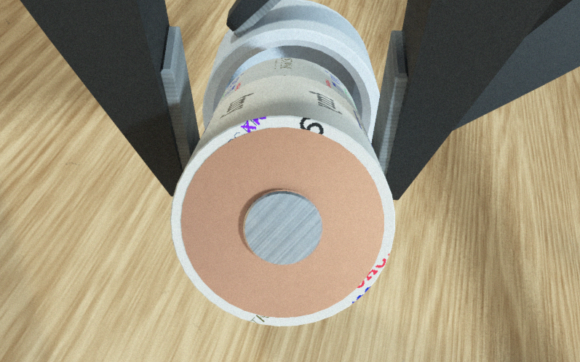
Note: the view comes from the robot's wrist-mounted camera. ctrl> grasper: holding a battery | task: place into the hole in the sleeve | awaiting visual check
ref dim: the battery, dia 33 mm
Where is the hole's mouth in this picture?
(292, 116)

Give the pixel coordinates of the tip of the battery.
(286, 129)

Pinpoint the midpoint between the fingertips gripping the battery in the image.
(285, 180)

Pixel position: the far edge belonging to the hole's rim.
(291, 178)

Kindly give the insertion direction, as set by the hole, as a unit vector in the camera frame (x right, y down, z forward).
[-0.01, -0.44, 0.90]

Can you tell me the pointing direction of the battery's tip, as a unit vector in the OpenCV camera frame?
[-0.01, -0.27, 0.96]

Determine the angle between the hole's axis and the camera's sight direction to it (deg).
23

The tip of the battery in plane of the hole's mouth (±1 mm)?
No

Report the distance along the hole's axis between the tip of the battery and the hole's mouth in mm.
14.7 mm

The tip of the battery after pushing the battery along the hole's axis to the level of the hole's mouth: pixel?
(287, 105)

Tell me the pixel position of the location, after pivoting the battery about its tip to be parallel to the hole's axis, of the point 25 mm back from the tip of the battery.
(285, 181)

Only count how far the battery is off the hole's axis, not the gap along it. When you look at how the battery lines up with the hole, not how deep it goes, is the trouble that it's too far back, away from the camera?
No

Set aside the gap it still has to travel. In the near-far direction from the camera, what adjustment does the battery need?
Move it farther from the camera.

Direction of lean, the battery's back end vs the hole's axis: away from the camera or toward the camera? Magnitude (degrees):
11° toward

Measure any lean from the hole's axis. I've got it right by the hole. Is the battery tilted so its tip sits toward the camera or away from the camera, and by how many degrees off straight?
Tip away from the camera, 11°
